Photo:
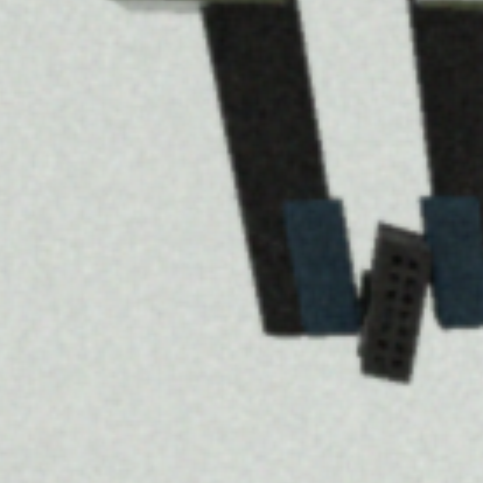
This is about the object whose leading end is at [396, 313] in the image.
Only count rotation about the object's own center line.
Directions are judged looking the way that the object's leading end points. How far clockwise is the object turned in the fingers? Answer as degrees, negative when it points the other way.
-18
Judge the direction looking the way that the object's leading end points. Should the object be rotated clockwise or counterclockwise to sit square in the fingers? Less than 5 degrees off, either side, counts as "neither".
clockwise
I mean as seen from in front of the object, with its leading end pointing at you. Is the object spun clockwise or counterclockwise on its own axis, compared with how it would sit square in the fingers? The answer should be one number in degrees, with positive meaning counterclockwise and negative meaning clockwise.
-18
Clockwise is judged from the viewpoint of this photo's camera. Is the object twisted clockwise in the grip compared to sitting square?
yes
